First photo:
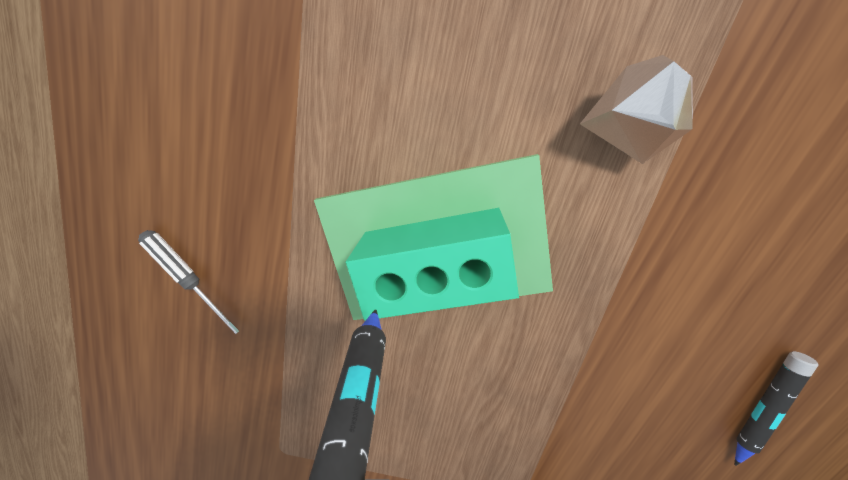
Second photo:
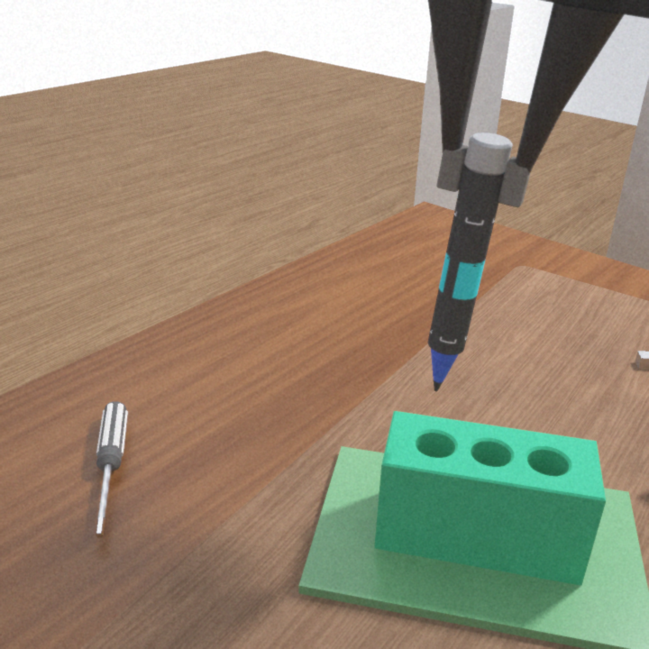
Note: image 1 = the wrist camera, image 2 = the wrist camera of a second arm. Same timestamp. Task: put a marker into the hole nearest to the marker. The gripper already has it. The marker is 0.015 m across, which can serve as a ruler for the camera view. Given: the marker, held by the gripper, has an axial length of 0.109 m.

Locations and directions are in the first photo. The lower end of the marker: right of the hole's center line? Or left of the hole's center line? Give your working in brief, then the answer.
Leading end at (375, 310), hole at (390, 288)
Gap along the axis ≈ 26.1 mm
Pushed straight in, it lands at (384, 285)
Its miss has a component of 6.0 px left
Scale that way ≈ 1.77 px/mm
Offset = 6.0 / 1.77 = 3.4 mm
Final answer: Left
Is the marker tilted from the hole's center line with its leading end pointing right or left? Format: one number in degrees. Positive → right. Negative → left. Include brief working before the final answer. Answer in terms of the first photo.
Leading end at (375, 310)
50 mm back along its center line: (358, 384)
If it were straight, that would be at (348, 384)
The difference has a component of 9.6 px right
At about 2.72 px/mm, that's 9.6 / 2.72 = 3.5 mm
Its tail end leans asin(3.5 / 50) = 4° that way, so its leading end points left
Final answer: -4
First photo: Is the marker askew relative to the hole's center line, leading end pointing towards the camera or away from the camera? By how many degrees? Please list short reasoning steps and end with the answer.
If it were straight, the marker would be seen about 34° from end-on
It's seen about 33° from end-on
Its tail end leans 34 - 33 = 1° towards the camera, so its leading end points away from the camera
Final answer: 1° away
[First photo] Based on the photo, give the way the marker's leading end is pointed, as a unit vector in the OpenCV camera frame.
[0.00, -0.36, 0.93]
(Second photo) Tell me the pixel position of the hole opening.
(435, 443)
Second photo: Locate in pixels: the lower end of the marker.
(435, 390)
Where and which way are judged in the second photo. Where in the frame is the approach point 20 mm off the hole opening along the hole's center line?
(440, 406)
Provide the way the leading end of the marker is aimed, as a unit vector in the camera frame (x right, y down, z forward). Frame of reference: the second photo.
[-0.10, 0.85, 0.52]
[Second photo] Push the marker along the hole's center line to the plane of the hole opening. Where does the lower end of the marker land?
(429, 439)
